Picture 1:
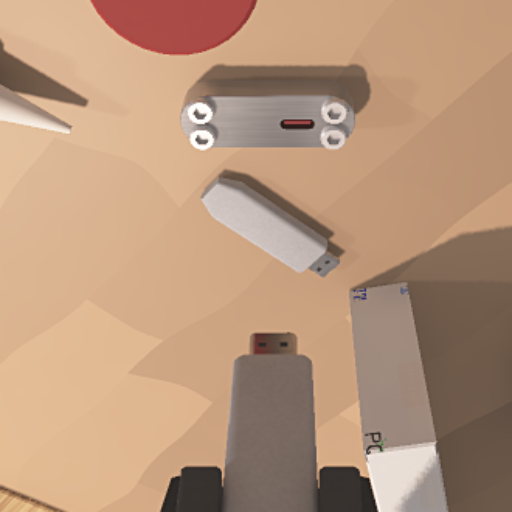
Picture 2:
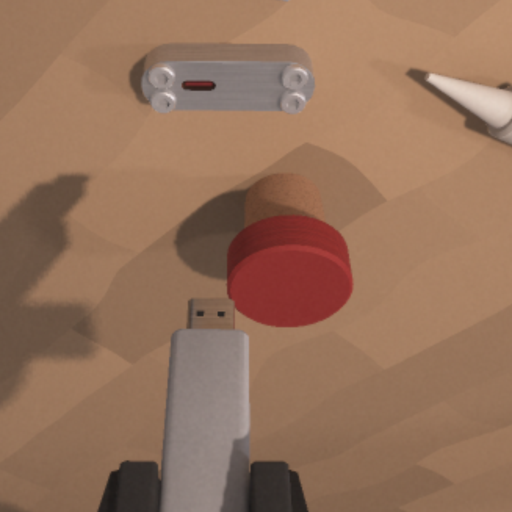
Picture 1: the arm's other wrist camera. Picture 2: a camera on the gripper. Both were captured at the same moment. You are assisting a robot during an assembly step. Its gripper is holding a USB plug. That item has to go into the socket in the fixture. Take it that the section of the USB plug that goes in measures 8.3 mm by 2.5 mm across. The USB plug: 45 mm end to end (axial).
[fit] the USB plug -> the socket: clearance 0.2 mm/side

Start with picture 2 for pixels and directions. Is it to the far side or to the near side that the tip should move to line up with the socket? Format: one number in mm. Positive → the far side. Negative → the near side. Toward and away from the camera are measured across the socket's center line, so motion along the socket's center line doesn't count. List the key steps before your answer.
Picture 2: tip at (211, 301), socket at (198, 85)
Picture 1: tip at (273, 337), socket at (297, 124)
Let g be the gap along the axis, d the offset away from picture 2's camera, and s the offset to the right in picture 2
s ≈ 4.7 mm
In picture 2 it looks 37.9 mm out along the axis: 0.57 g + 0.82 d - 0.02 s = 37.9
In picture 1 it looks 37.3 mm out along the axis: 0.52 g - 0.85 d - 0.06 s = 37.3
Solving: g = 69.3 mm, d = -1.8 mm
=> 1.8
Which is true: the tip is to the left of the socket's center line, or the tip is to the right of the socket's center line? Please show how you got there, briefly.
Tip at (211, 301), socket at (198, 85)
Gap along the axis ≈ 69.2 mm
Pushed straight in, it lands at (217, 79)
Its miss has a component of 18.8 px right
Scale that way ≈ 3.98 px/mm
Offset = 18.8 / 3.98 = 4.7 mm
=> Right
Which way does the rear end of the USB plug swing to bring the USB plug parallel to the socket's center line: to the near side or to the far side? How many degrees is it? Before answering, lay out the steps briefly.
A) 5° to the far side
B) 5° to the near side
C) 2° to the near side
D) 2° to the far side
If it were straight, the USB plug would be seen about 52° from end-on
It's seen about 57° from end-on
Its rear end leans 57 - 52 = 5° to the far side, so its tip points to the near side
=> B
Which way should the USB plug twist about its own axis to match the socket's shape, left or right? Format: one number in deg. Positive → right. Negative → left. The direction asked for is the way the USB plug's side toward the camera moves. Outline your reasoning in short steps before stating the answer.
Across its tip, its midline runs from (188, 301) to (234, 301)
Matched to the socket, that would run from (188, 301) to (234, 301)
So it's rolled about 0°
=> 0
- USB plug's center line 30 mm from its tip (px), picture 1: (270, 482)
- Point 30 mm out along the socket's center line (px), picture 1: (298, 195)
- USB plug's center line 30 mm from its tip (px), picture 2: (205, 474)
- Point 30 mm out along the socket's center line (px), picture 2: (193, 163)
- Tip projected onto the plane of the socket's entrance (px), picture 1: (278, 130)
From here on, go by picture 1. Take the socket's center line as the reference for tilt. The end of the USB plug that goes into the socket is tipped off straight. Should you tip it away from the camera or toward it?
toward
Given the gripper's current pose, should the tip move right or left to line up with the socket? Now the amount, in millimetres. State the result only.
Right, 4.8 mm
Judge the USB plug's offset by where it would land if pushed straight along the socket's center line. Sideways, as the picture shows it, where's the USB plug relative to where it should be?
Too far left
